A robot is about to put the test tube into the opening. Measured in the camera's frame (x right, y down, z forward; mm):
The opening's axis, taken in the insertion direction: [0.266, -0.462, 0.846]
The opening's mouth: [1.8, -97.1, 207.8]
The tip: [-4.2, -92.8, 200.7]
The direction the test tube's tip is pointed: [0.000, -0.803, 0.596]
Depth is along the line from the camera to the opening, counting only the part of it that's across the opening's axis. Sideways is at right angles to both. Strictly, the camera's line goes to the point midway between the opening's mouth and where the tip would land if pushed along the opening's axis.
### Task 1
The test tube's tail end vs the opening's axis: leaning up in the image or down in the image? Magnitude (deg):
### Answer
28 deg down
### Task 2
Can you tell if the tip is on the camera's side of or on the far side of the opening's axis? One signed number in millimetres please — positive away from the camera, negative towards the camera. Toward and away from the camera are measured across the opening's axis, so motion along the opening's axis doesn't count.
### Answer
3.5
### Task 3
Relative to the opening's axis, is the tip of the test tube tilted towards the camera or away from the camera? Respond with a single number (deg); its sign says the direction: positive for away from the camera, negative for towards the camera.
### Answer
9
